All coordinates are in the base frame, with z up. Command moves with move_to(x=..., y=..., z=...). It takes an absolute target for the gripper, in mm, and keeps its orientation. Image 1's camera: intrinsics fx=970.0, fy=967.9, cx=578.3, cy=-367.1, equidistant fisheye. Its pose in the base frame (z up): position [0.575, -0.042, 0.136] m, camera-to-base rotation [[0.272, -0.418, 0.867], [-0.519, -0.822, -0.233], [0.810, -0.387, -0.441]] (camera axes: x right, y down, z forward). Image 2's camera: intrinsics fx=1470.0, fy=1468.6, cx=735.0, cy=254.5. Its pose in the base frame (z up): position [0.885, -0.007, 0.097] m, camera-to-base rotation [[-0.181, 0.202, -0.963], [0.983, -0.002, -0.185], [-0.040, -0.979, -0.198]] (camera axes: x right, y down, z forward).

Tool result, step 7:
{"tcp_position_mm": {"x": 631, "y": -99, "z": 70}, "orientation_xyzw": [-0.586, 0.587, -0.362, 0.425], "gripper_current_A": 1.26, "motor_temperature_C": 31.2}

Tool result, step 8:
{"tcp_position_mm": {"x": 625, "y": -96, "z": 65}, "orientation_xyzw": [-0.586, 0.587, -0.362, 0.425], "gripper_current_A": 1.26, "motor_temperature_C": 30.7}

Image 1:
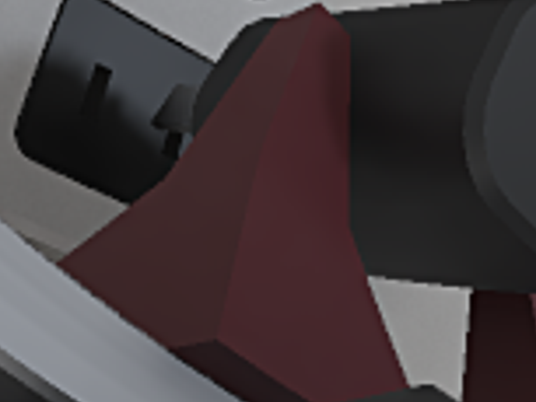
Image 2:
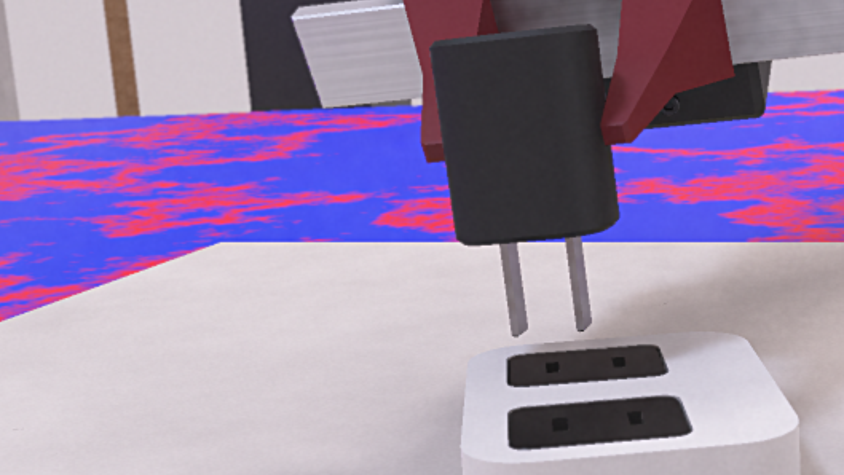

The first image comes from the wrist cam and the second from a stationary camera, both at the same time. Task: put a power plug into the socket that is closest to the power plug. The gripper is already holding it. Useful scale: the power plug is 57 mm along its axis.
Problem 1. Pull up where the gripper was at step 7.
{"x": 631, "y": -99, "z": 70}

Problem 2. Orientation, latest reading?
[-0.586, 0.587, -0.362, 0.425]

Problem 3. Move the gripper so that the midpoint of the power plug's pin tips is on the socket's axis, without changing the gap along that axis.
move_to(x=624, y=-90, z=65)
